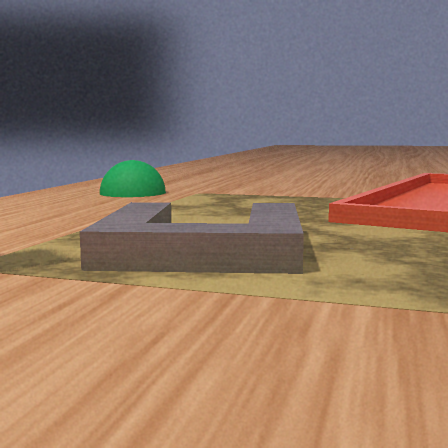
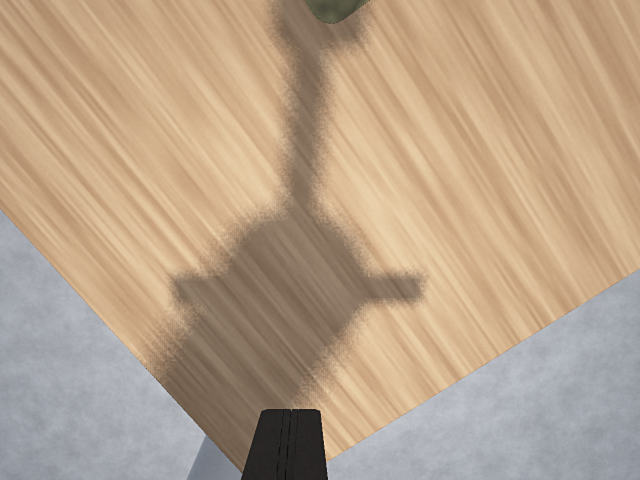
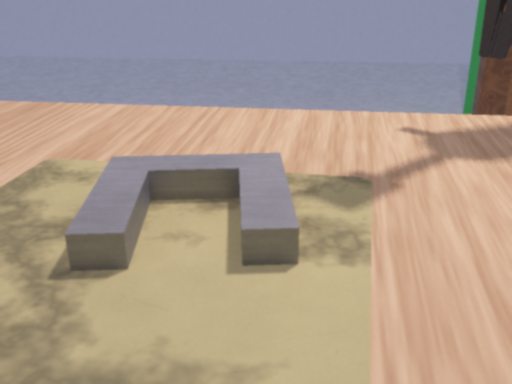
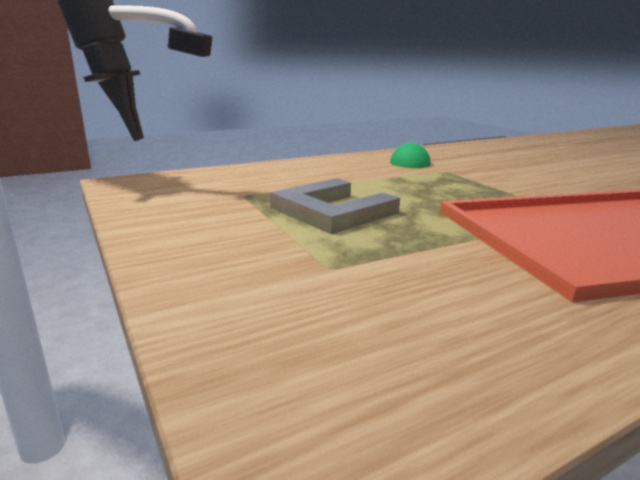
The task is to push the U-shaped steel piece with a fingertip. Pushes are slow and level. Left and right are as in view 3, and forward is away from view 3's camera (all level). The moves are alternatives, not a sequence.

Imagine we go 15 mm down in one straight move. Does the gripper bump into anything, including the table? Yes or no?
No

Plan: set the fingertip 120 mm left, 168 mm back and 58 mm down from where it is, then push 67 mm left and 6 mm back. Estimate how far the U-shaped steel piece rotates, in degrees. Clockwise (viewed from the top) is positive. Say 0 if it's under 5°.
16

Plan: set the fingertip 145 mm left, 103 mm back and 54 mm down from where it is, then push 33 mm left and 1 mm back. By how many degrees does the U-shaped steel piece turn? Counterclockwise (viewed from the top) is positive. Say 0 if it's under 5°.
10
